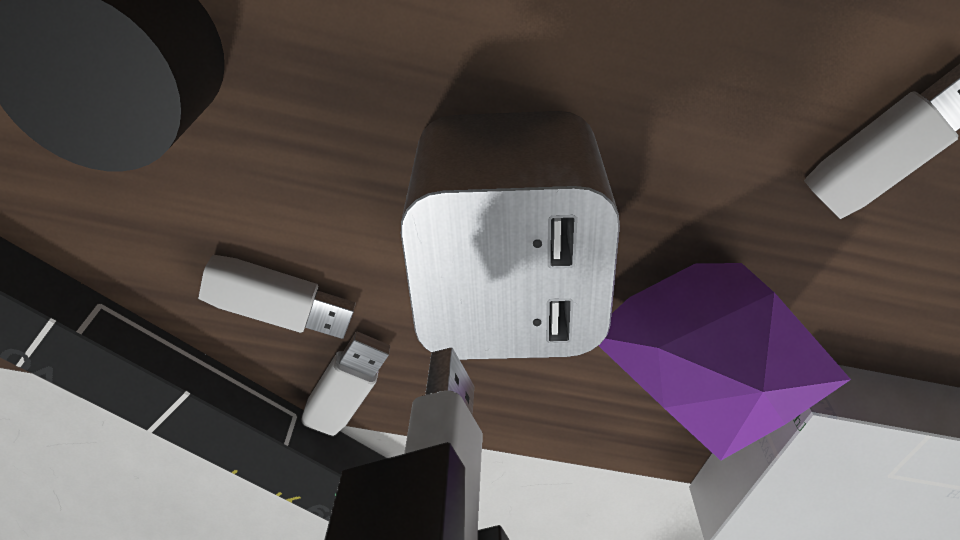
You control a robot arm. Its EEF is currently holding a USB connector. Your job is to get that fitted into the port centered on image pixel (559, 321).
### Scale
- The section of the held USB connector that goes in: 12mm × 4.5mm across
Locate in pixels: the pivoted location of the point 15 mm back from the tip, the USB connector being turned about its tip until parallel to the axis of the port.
(449, 429)
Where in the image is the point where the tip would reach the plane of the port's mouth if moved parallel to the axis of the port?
(458, 297)
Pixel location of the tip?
(453, 369)
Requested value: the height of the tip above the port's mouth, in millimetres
22.8 mm
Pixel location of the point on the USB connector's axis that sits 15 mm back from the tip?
(447, 430)
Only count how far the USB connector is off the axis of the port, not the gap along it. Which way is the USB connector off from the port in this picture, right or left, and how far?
Left, 22.9 mm
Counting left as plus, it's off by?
22.9 mm
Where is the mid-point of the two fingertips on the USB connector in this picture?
(432, 510)
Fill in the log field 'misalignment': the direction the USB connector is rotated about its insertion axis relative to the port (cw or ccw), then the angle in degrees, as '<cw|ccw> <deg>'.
ccw 18
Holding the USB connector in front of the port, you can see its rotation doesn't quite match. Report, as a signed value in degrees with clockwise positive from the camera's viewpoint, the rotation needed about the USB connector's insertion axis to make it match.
+18 degrees
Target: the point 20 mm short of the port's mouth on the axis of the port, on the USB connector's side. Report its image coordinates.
(567, 384)
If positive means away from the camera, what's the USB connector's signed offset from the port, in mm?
-8.1 mm
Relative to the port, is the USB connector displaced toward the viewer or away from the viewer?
Toward the viewer
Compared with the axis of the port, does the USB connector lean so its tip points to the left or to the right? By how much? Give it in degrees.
Right, 2°
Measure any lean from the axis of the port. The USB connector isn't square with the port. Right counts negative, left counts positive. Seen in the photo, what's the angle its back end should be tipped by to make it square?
-2°
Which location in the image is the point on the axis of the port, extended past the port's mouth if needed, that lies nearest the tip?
(568, 394)
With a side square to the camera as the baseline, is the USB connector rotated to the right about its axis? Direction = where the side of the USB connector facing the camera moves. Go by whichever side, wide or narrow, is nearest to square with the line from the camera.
No
